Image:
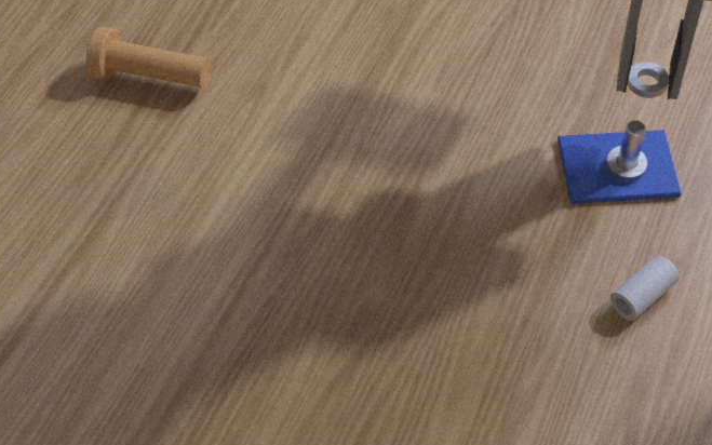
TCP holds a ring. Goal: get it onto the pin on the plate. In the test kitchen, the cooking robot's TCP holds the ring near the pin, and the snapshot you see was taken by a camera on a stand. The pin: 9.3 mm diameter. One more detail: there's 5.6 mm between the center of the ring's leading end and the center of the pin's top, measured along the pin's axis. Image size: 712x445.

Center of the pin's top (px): (636, 127)
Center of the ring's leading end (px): (646, 83)
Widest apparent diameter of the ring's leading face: 41 px
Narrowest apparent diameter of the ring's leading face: 29 px
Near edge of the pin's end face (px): (634, 133)
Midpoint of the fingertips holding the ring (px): (648, 77)
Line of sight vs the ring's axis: 44°
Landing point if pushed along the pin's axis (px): (644, 91)
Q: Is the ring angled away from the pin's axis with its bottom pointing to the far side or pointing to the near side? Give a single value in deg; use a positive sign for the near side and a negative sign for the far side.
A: +1
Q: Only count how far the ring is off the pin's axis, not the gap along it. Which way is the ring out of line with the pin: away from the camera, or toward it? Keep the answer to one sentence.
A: It is out of line away from the camera.
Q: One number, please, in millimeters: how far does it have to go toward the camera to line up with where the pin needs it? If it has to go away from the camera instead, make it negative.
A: +22 mm
